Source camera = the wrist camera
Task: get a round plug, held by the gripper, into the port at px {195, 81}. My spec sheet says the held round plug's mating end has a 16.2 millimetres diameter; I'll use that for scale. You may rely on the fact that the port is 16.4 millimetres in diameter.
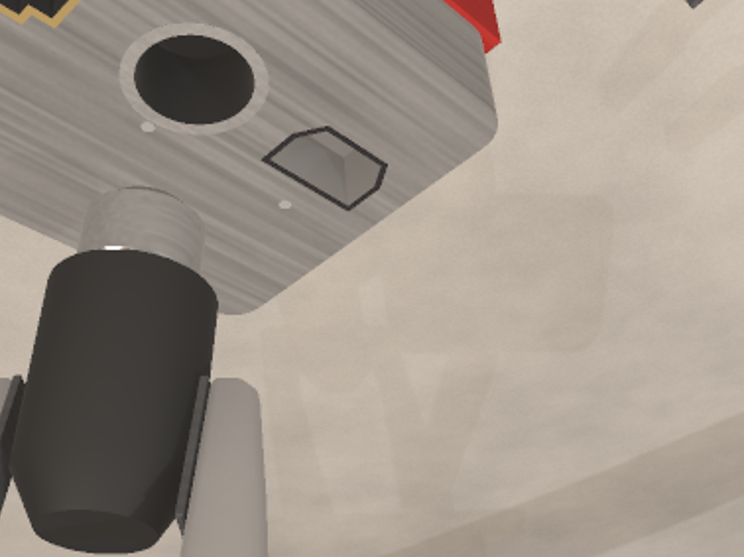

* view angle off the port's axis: 43°
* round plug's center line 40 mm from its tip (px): (104, 479)
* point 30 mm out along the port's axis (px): (193, 250)
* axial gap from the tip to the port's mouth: 15.6 mm
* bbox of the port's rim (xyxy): [134, 34, 254, 124]
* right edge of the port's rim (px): (254, 86)
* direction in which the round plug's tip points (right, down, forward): [0.00, -0.87, 0.50]
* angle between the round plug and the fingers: 11°
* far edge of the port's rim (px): (193, 124)
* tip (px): (147, 212)
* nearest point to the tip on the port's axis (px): (194, 164)
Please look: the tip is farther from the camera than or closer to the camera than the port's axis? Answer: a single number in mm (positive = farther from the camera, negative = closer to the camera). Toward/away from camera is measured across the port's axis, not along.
10.0
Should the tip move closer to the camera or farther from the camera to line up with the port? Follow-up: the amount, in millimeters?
closer, 10.0 mm
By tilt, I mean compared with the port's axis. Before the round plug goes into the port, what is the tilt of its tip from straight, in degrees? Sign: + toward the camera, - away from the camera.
+4°
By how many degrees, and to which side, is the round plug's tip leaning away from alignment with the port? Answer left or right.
6 degrees, right
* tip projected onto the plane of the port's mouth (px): (151, 130)
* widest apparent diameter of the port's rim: 121 px
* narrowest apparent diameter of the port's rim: 89 px
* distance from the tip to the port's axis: 11.7 mm
